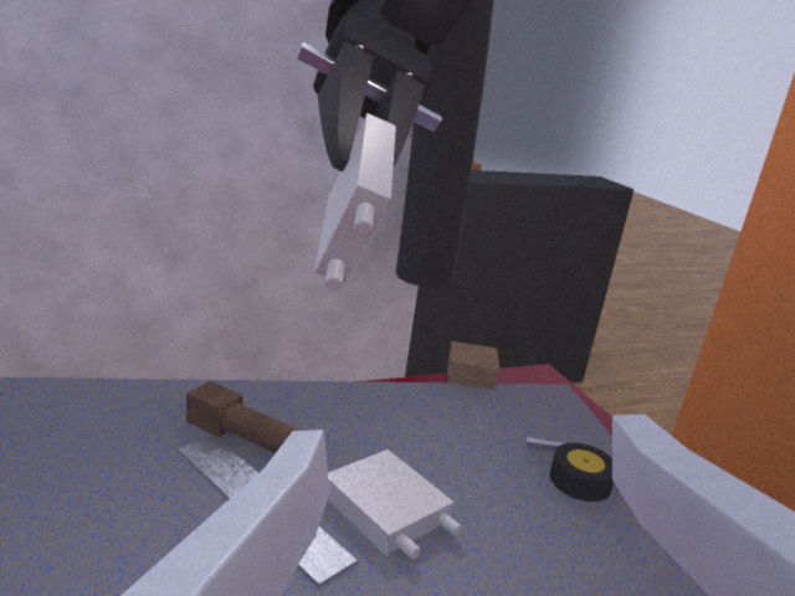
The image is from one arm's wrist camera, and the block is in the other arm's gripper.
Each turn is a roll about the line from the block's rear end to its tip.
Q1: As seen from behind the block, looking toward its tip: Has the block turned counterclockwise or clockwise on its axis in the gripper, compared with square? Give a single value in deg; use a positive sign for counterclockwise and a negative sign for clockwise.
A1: -4
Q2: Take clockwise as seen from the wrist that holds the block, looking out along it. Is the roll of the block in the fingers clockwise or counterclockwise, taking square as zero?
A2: Clockwise
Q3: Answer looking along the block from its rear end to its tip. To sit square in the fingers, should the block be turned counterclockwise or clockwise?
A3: Counterclockwise
